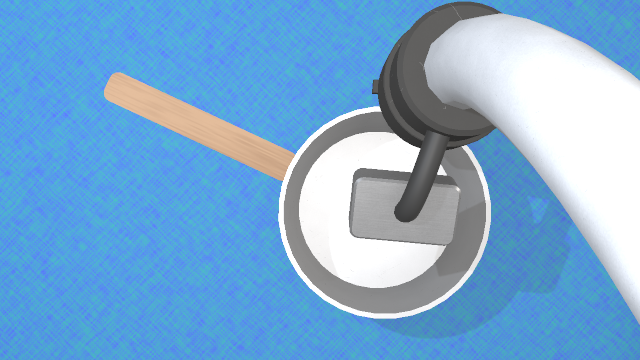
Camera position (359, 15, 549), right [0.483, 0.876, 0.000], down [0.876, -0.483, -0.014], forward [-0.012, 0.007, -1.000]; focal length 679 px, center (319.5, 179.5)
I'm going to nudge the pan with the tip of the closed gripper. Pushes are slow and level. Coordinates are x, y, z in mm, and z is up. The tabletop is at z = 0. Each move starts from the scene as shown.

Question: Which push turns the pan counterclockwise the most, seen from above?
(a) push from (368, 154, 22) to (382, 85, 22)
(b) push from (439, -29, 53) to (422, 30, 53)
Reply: (b)

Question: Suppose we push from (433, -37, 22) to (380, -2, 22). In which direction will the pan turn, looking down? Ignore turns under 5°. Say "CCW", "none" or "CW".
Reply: CW

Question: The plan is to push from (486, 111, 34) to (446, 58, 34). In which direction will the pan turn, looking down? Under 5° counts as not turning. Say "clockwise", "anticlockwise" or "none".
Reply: clockwise

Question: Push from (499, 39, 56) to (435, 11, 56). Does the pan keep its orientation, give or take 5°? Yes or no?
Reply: No

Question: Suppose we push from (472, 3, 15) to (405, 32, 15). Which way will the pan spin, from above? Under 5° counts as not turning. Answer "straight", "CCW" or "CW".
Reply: straight

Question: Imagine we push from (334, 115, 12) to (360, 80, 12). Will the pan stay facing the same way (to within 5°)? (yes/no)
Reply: yes

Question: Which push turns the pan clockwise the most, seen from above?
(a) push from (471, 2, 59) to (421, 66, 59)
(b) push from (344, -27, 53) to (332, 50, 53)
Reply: (b)

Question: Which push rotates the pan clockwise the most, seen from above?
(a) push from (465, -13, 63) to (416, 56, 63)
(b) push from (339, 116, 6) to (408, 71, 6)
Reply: (b)
